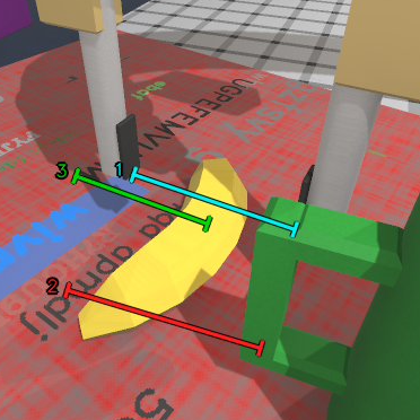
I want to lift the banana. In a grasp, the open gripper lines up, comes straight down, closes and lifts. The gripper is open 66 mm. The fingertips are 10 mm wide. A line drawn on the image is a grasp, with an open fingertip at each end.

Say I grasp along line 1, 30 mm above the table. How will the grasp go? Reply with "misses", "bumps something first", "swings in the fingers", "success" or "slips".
misses
